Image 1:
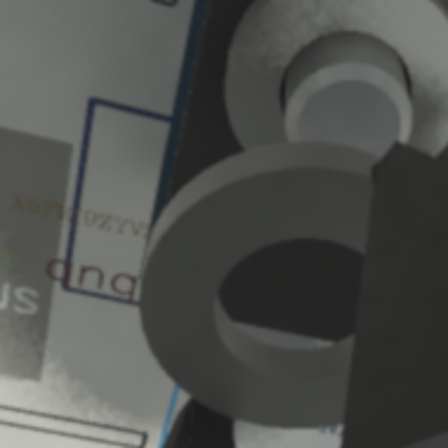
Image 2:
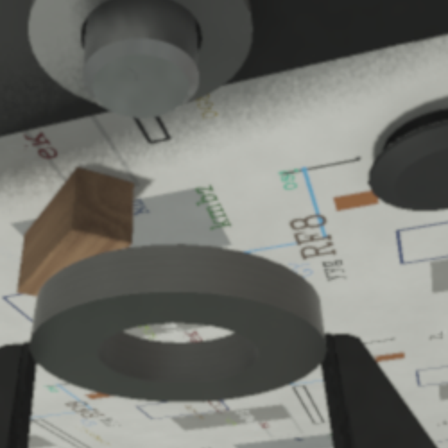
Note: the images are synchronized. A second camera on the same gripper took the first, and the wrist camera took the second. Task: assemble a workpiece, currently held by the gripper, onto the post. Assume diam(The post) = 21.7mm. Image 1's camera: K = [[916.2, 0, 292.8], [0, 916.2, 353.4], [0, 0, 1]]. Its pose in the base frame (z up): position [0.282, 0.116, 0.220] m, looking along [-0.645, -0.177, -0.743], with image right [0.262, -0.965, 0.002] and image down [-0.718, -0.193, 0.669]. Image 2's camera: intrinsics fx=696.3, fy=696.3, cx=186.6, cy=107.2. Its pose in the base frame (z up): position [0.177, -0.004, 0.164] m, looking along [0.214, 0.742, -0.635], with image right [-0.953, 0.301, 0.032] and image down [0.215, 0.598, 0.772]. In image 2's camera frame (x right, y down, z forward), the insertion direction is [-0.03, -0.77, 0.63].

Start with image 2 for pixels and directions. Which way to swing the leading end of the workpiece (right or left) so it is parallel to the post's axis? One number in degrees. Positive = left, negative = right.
2
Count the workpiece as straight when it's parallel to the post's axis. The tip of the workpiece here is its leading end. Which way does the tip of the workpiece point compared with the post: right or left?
Right
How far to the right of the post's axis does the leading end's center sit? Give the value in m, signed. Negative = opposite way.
0.0061
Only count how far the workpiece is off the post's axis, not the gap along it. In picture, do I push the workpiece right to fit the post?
No
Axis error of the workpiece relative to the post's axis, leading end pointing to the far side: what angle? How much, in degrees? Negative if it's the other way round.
0
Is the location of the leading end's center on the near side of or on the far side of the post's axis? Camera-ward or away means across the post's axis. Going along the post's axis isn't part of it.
Far side
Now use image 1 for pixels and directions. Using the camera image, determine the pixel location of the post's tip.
[348, 128]
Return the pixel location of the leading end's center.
[302, 283]
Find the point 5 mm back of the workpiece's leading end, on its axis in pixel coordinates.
[303, 305]
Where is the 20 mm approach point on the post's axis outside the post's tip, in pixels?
[355, 192]
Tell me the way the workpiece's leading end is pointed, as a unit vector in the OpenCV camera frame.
[-0.03, -0.65, 0.76]
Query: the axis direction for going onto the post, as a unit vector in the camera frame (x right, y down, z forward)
[0.00, -0.67, 0.74]
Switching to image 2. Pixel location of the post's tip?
[140, 88]
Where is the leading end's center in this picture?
[178, 312]
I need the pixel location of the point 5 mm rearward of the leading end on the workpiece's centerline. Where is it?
[178, 344]
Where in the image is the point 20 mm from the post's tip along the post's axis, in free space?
[139, 178]
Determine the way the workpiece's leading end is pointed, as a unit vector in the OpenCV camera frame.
[0.01, -0.77, 0.64]
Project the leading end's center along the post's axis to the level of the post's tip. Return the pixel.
[173, 108]
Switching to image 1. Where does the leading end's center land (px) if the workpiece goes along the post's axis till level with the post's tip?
[299, 137]
